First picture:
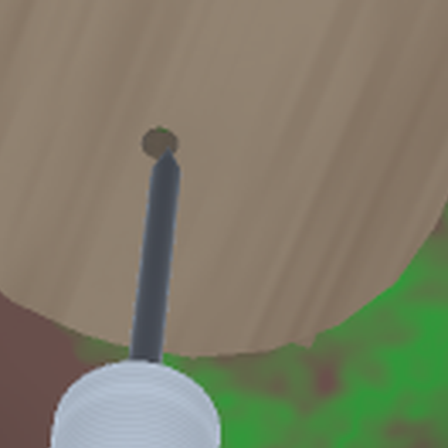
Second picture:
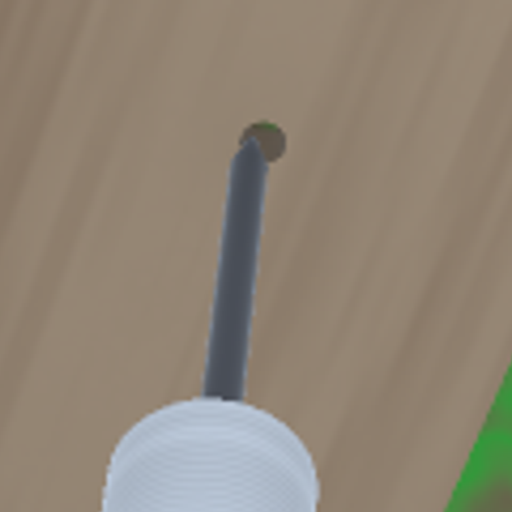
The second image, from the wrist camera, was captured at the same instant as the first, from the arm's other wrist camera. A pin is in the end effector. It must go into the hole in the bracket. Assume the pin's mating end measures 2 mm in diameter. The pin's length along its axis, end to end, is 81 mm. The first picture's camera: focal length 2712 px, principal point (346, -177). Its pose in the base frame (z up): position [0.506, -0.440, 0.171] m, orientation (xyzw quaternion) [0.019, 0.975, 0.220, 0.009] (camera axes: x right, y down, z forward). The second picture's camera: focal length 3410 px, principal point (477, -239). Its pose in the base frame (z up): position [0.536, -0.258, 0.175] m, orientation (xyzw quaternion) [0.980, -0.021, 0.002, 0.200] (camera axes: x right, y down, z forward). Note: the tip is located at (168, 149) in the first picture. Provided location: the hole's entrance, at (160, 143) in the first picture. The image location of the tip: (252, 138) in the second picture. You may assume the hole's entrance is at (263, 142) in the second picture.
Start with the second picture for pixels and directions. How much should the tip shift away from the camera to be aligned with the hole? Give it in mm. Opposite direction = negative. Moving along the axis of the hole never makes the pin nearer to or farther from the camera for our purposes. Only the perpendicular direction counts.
0.3
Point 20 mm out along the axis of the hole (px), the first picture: (136, 325)
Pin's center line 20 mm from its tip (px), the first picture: (148, 326)
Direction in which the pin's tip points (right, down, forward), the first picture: [0.00, -0.41, 0.91]
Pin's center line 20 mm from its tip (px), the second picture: (227, 357)
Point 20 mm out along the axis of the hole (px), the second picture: (243, 355)
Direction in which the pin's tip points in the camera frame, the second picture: [0.00, -0.41, 0.91]
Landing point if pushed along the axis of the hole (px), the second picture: (252, 136)
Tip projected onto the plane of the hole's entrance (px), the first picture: (168, 148)
